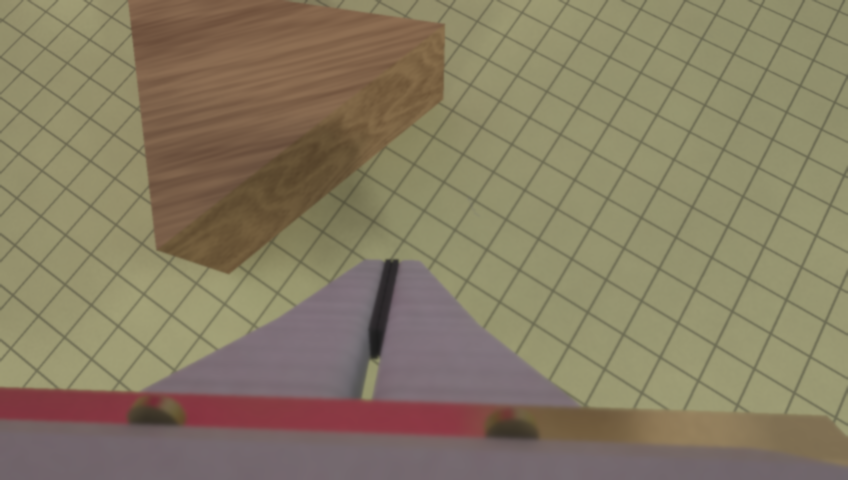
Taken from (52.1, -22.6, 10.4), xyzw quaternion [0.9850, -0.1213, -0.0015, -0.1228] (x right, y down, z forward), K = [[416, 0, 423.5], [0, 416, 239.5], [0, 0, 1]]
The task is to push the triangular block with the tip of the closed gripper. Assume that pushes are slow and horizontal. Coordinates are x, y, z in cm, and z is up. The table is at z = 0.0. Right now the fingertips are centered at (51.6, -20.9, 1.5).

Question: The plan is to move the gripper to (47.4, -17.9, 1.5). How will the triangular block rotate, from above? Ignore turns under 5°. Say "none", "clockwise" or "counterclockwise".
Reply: clockwise
